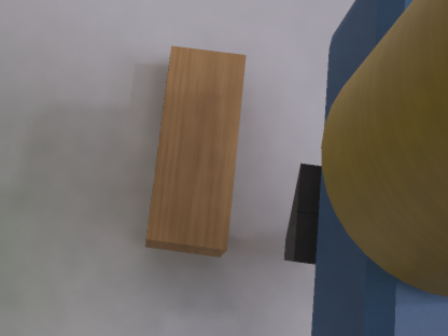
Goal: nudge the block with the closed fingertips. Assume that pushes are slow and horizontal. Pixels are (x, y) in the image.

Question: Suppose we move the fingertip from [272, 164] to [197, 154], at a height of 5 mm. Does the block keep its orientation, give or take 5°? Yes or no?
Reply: Yes
